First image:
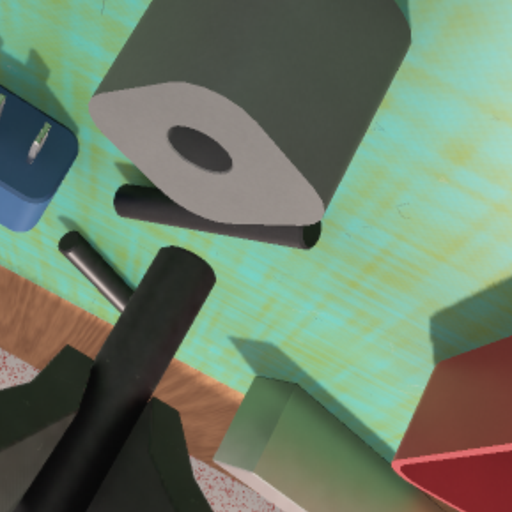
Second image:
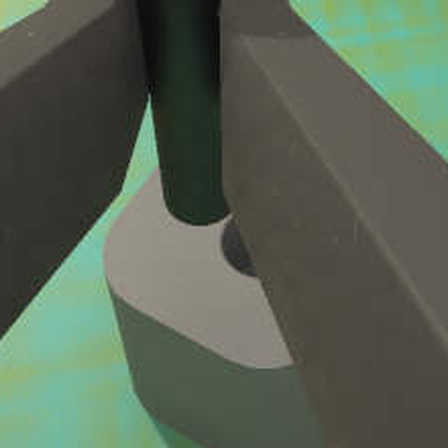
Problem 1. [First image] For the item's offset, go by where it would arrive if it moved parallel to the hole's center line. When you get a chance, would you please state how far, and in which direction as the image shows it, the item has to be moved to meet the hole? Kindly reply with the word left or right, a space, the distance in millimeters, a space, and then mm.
left 7.0 mm
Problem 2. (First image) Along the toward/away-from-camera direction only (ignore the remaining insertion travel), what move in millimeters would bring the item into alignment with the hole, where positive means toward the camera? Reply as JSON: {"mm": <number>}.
{"mm": -4.3}
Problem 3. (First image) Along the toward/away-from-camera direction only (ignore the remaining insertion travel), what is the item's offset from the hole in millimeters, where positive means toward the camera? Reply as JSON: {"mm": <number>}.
{"mm": 4.3}
